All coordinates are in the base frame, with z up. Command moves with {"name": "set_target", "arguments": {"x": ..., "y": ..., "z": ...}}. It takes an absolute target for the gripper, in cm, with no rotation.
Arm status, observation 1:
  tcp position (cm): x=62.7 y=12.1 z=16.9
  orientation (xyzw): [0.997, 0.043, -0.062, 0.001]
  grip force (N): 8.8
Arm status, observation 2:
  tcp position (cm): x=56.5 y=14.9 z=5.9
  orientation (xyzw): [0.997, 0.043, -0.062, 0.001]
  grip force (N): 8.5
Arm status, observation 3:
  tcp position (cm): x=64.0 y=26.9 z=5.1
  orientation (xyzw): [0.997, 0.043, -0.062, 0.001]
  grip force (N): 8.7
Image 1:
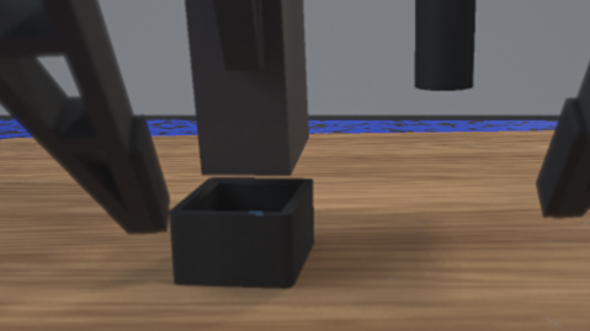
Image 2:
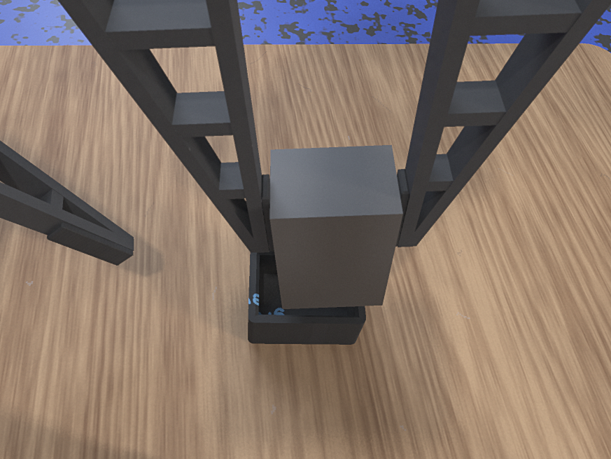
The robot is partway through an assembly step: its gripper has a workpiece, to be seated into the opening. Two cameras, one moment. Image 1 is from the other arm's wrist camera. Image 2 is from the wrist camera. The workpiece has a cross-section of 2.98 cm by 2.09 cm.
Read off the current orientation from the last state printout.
[0.997, 0.043, -0.062, 0.001]
